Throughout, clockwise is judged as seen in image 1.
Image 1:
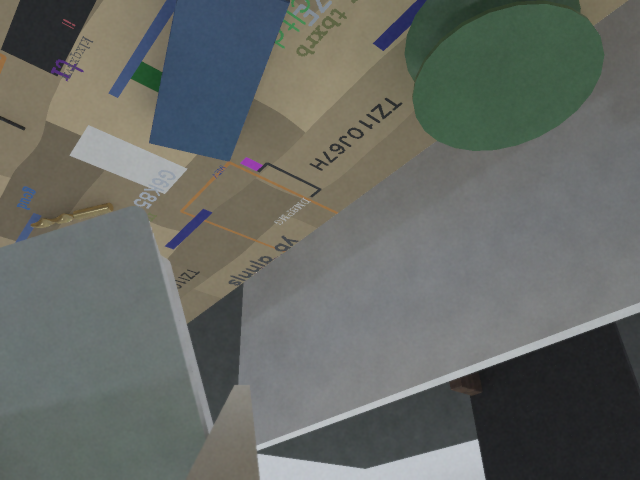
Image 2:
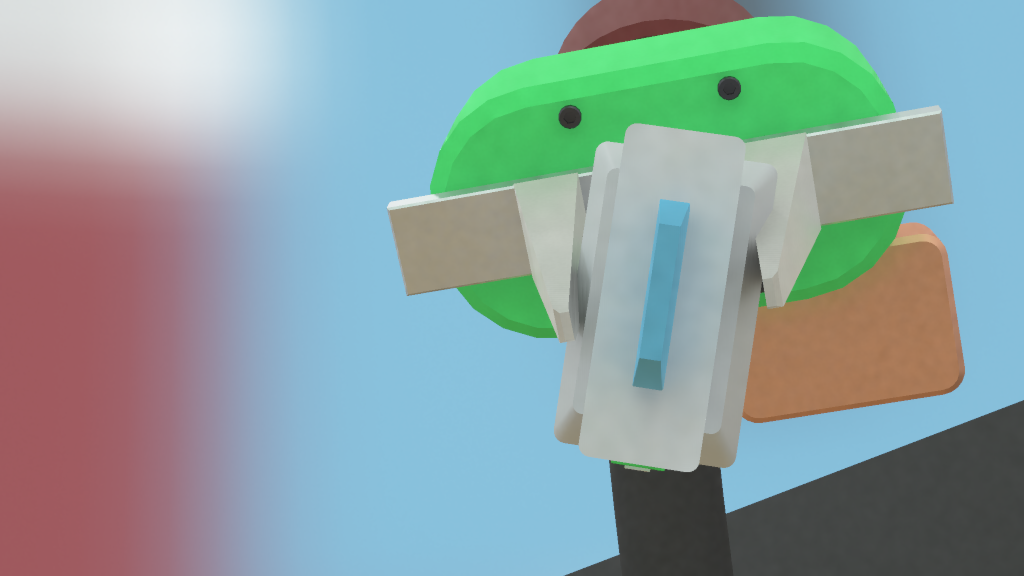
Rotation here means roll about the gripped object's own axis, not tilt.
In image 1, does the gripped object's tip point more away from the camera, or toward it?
Away
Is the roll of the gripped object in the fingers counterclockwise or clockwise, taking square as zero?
Counterclockwise
